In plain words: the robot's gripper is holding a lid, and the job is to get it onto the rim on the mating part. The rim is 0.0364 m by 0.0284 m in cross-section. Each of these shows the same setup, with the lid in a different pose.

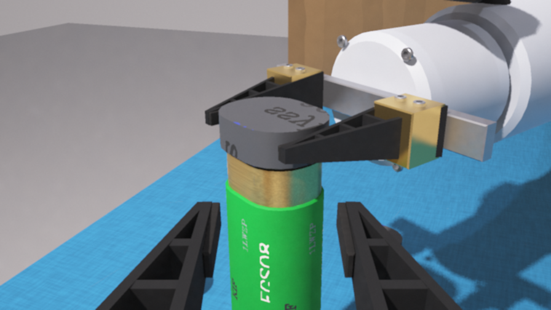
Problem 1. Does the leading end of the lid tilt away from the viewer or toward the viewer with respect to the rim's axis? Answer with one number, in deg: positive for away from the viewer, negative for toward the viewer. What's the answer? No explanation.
0
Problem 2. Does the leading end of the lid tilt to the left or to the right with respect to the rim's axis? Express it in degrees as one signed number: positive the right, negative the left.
0
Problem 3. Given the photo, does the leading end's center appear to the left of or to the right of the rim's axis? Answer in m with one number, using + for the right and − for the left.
0.0000

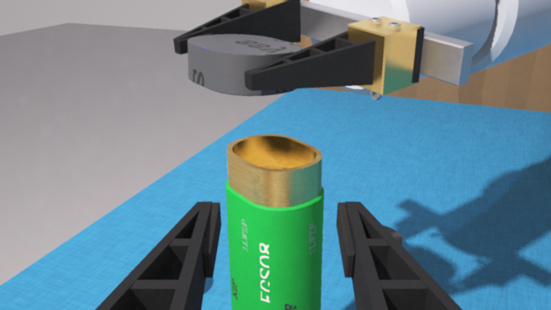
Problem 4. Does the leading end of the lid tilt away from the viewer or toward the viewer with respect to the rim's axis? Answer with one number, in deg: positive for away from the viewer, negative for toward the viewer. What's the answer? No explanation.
-1
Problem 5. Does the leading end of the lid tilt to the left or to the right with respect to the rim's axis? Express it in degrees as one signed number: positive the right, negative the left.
-3
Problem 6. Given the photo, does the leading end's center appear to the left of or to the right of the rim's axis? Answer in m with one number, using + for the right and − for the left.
-0.0101

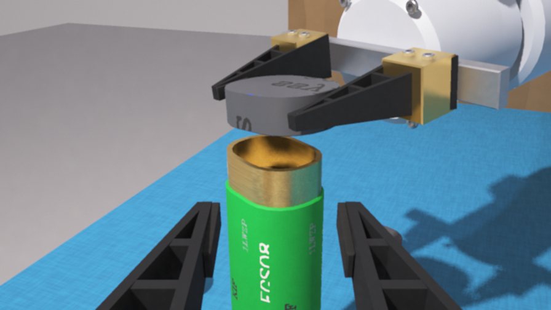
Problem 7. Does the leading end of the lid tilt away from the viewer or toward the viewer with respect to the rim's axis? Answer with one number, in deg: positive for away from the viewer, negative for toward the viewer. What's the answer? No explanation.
-4
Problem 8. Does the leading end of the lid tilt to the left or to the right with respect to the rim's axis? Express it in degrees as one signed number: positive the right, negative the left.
3
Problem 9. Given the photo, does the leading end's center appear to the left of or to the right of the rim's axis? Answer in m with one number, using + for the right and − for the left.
0.0034

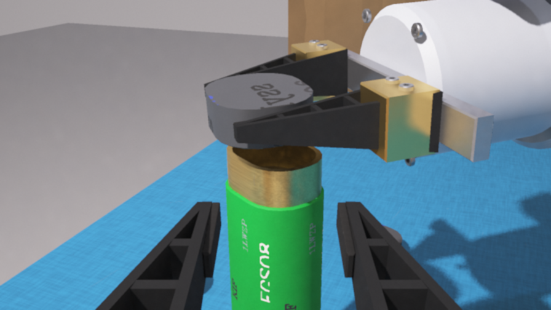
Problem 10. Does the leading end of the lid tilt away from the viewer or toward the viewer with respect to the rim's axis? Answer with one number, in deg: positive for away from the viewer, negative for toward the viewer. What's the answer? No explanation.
1
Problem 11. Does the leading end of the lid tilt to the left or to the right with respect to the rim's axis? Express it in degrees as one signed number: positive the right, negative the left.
2
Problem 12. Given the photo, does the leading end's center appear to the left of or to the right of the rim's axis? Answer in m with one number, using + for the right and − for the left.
-0.0046

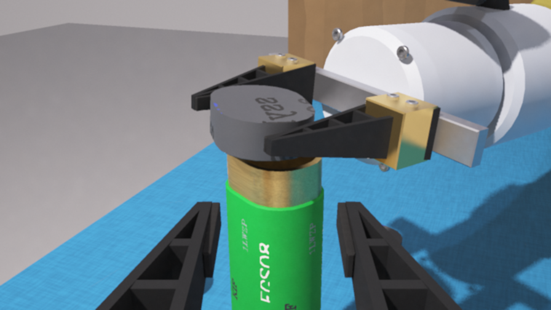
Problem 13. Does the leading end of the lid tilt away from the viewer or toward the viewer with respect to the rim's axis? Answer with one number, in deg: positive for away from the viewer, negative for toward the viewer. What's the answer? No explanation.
1
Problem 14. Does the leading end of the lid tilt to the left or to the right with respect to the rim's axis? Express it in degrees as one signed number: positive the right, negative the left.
-4
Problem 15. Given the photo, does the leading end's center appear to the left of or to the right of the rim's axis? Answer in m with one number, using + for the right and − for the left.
-0.0049

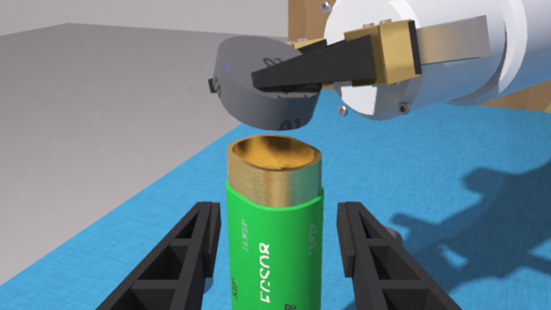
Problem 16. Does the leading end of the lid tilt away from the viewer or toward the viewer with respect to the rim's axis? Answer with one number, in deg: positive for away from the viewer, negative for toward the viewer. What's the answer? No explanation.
16
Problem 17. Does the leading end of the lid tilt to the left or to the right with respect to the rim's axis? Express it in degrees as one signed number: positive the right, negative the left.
-13
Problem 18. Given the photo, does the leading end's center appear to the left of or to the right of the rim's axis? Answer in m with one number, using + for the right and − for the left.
-0.0038

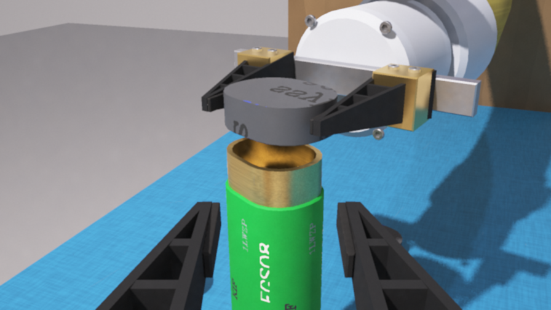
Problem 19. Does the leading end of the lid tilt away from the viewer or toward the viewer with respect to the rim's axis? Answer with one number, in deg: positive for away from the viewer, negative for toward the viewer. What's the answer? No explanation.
0
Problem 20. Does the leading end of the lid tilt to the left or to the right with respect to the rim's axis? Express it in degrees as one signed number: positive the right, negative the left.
0
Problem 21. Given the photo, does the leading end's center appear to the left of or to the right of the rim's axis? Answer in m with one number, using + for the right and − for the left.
0.0023

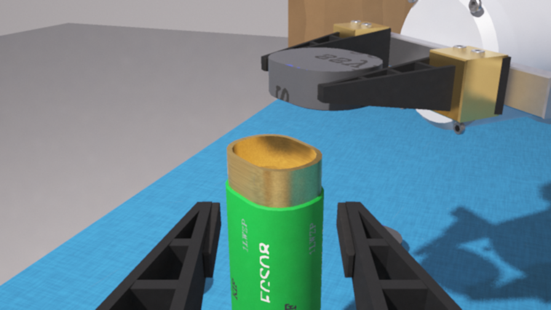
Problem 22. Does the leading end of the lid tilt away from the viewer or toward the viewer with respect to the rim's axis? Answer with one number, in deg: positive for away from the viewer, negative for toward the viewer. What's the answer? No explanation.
0
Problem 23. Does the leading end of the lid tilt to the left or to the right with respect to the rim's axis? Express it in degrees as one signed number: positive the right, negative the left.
0
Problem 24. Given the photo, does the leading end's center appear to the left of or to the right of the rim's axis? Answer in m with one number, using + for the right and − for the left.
0.0175
